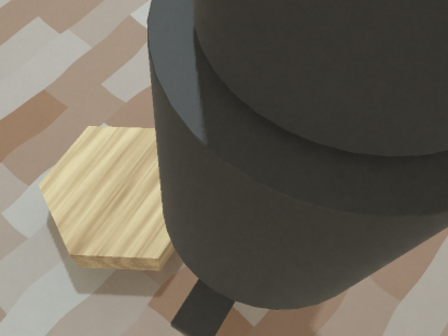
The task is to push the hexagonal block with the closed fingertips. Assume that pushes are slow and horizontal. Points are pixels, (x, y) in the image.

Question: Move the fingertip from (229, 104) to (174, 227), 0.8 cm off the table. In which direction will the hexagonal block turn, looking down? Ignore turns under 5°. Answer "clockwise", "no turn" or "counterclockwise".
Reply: clockwise
